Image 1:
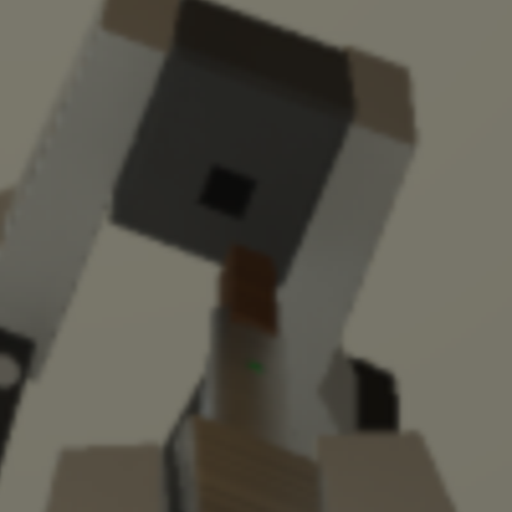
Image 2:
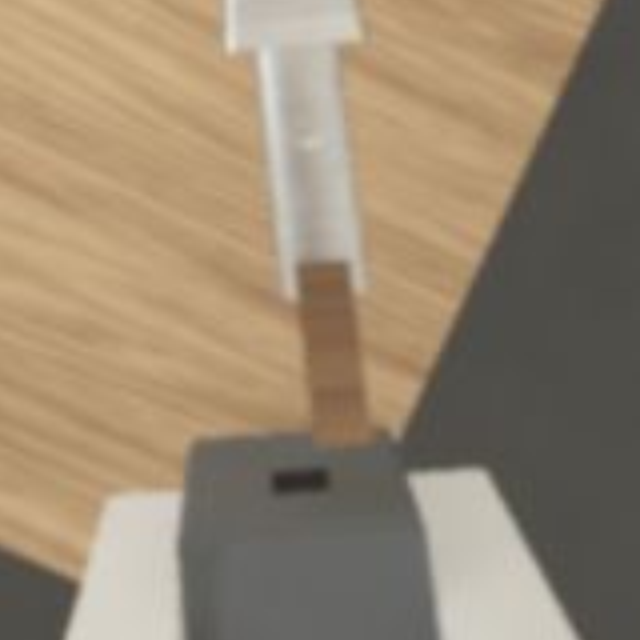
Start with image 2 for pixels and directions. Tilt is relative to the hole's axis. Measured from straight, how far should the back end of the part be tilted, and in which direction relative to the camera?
4°, toward the camera
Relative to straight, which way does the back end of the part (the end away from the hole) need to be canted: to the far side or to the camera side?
Camera side
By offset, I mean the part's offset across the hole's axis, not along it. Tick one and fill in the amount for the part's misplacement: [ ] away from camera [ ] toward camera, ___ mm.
Toward camera, 4.9 mm
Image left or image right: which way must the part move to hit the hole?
Image left
